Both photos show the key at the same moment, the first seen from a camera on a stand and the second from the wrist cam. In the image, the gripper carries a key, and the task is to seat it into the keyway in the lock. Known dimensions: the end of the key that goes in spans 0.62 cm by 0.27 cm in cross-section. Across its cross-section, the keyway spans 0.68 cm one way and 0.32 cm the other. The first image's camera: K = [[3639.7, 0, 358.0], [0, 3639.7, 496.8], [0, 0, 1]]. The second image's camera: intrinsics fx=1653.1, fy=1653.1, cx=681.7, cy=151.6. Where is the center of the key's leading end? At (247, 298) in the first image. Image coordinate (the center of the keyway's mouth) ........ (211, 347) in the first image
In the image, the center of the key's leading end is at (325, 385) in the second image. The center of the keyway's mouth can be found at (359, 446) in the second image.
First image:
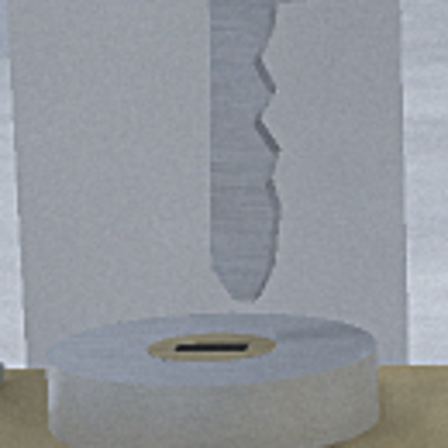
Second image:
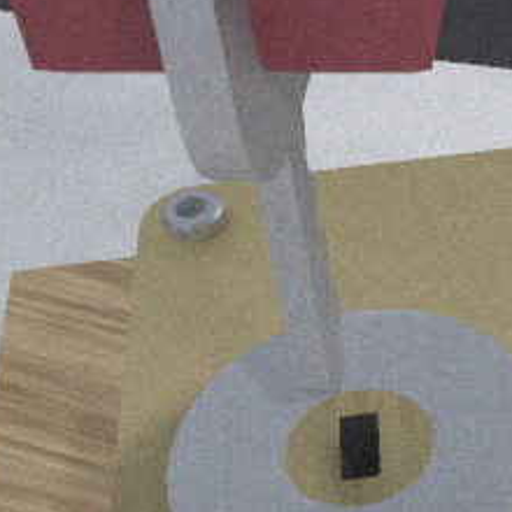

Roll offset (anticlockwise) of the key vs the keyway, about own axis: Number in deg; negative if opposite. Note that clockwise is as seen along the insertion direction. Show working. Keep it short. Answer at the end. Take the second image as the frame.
Across its tip, its midline runs from (309, 385) to (342, 385)
Matched to the keyway, that would run from (309, 387) to (342, 383)
So it's rolled about 10° clockwise
So: -10
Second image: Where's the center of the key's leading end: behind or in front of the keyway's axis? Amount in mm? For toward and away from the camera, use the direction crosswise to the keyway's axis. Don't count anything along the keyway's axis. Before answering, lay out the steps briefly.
The second image: tip at (325, 385), keyway at (359, 446)
The first image: tip at (247, 298), keyway at (211, 347)
Let g be the gap along the axis, d the offset away from the second image's camera, and s the offset to the right in the second image
s ≈ -1.6 mm
In the second image it looks 5.4 mm out along the axis: 0.65 g + 0.76 d + 0.01 s = 5.4
In the first image it looks 4.5 mm out along the axis: 0.98 g - 0.22 s = 4.5
Solving: g = 4.2 mm, d = 3.5 mm
So: Behind, 3.5 mm
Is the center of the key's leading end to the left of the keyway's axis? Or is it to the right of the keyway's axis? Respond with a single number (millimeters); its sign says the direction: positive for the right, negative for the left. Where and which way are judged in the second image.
-1.6
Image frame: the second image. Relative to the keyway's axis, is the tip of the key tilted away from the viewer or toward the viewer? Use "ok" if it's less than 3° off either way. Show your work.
If it were straight, the key would be seen about 42° from end-on
It's seen about 44° from end-on
Its upper end leans 44 - 42 = 2° away from the viewer, so its tip points toward the viewer
So: ok
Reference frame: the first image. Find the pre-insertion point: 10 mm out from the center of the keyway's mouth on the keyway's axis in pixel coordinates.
(207, 242)
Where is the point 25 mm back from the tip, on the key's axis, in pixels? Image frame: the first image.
(246, 32)
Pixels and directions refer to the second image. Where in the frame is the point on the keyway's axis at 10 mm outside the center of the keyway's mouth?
(343, 364)
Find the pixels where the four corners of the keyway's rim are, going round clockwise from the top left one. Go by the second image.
(339, 417), (377, 412), (381, 476), (341, 481)
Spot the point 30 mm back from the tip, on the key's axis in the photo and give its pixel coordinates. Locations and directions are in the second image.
(270, 91)
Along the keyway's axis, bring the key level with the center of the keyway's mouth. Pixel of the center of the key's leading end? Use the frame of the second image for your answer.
(333, 419)
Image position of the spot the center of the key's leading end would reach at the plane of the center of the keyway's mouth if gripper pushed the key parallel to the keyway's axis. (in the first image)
(249, 342)
